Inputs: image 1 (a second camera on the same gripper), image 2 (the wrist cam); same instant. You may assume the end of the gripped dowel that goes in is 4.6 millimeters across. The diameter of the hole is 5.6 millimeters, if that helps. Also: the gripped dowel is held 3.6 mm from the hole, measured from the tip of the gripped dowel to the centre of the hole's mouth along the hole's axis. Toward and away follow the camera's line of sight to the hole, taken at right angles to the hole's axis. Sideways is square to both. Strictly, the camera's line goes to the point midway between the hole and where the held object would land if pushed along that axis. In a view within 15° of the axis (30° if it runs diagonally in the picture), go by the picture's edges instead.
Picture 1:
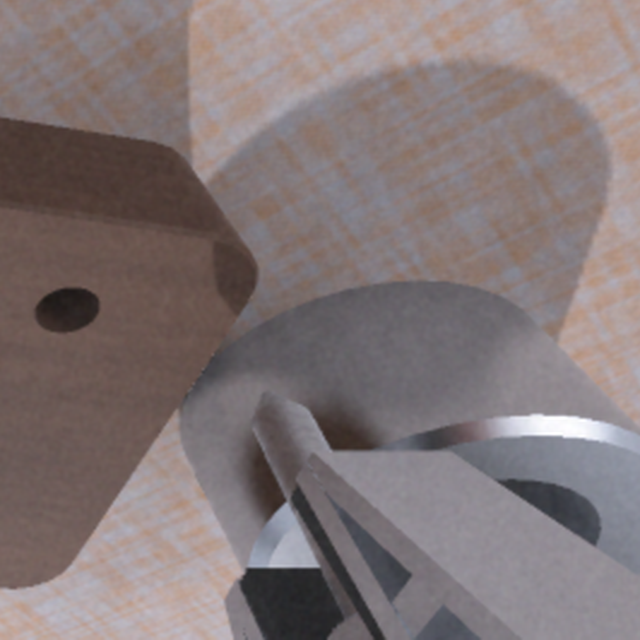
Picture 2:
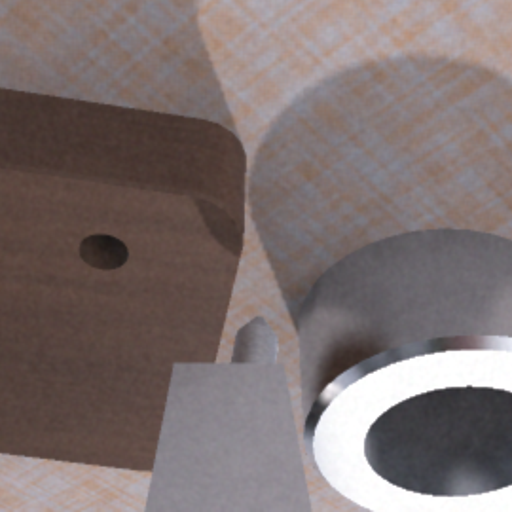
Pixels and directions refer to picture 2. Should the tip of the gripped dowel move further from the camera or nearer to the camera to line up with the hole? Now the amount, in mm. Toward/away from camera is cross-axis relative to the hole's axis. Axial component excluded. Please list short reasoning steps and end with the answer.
Picture 2: tip at [259, 319], hole at [103, 252]
Picture 1: tip at [268, 396], hole at [67, 310]
Let g be the gap along the axis, d the offset away from picture 2's camera, and s the offset to the right in picture 2
s ≈ 18.1 mm
In picture 2 it looks 3.6 mm out along the axis: 0.73 g + 0.67 d - 0.1 s = 3.6
In picture 1 it looks 12.7 mm across the axis (right is positive): -0.57 d + 0.82 s = 12.7
Solving: g = 4.0 mm, d = 3.8 mm
So: 3.8 mm nearer
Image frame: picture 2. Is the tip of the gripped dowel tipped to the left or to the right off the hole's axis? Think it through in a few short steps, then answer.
Tip at [259, 319]
10 mm back along its center line: [248, 397]
If it were straight, that would be at [259, 402]
The difference has a component of 11.6 px to the left
At about 10.04 px/mm, that's 11.6 / 10.04 = 1.2 mm
Its back end leans asin(1.2 / 10) = 7° that way, so its tip points to the right
So: Right
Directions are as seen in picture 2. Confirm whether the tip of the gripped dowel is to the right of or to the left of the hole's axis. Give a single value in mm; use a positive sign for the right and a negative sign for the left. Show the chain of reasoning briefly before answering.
Tip at [259, 319], hole at [103, 252]
Gap along the axis ≈ 3.6 mm
Pushed straight in, it lands at [259, 293]
Its miss has a component of 160.1 px to the right
Scale that way ≈ 8.84 px/mm
Offset = 160.1 / 8.84 = 18.1 mm
So: 18.1
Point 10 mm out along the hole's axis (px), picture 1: [107, 404]
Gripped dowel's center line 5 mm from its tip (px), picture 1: [292, 442]
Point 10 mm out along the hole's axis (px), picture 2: [85, 326]
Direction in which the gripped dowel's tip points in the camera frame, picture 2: [0.14, -0.47, 0.87]
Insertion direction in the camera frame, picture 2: [0.03, -0.52, 0.85]
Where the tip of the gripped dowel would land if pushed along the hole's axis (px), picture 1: [248, 363]
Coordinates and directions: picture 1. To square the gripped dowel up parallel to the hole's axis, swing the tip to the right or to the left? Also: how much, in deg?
4° left
